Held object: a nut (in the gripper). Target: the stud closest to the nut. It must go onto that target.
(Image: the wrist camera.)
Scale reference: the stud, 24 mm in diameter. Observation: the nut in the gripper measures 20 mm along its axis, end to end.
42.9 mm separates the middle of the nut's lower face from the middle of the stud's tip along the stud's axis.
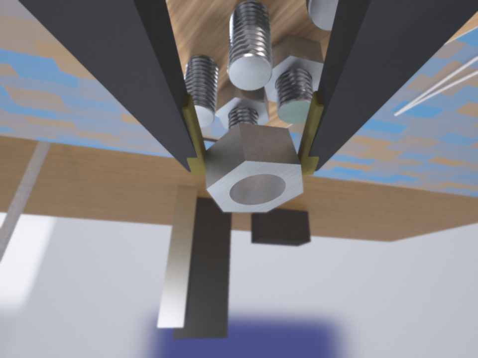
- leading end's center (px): (250, 155)
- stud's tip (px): (249, 74)
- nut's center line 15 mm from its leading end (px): (255, 180)
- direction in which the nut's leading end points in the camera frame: [-0.13, -0.81, 0.57]
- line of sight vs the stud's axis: 41 deg
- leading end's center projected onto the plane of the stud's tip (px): (250, 88)
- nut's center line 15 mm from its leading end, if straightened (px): (250, 183)

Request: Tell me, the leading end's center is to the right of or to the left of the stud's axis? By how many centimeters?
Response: 0.05 cm right

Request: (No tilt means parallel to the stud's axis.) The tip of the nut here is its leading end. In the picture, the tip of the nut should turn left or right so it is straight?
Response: right

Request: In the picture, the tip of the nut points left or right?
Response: left

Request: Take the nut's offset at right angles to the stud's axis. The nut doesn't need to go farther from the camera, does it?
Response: No, it doesn't.

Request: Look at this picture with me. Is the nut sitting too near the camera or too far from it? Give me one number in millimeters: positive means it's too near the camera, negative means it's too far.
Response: -9.4 mm

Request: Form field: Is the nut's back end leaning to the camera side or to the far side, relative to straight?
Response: The back end leans 10° to the camera side.
